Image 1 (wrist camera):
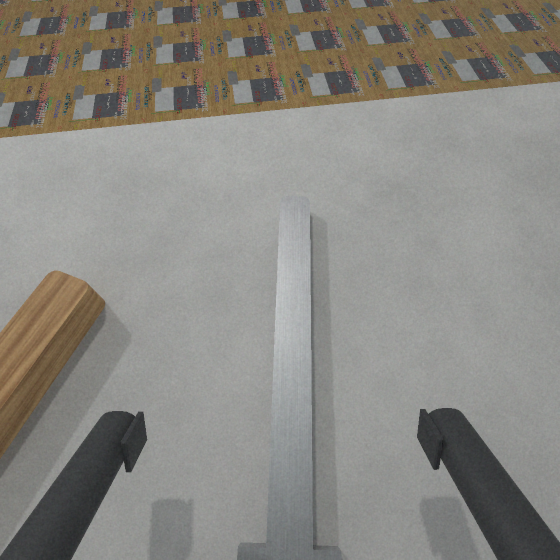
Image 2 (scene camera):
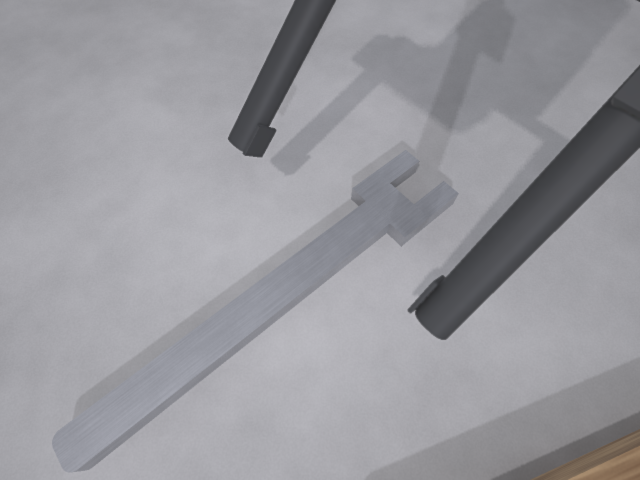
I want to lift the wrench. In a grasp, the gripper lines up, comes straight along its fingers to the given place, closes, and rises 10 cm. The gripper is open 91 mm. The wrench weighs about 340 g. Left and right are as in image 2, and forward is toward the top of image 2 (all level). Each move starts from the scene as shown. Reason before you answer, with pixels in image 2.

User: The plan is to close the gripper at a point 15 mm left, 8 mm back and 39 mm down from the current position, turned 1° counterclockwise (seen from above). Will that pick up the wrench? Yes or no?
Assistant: Open fingertips: (233, 221) and (362, 351)
Their height above the table: 8 mm
Way in: clear.
The fingers overlap it by 9 mm from their tips.
Width at the pads: 17 mm
Once gripped, the pads press on it about 5° from head-on.
Weight: about 340 g
Center of mass: (293, 280)
The pads can hold that.
Answer: Yes

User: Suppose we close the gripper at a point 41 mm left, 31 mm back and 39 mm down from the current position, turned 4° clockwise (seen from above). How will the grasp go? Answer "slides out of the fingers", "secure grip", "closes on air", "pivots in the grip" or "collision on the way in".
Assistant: Open fingertips: (181, 256) and (293, 415)
Their height above the table: 9 mm
Way in: clear.
The fingers overlap it by 8 mm from their tips.
Width at the pads: 17 mm
Once gripped, the pads press on it head-on.
Weight: about 340 g
Center of mass: (293, 280)
The pads can hold that.
Answer: secure grip
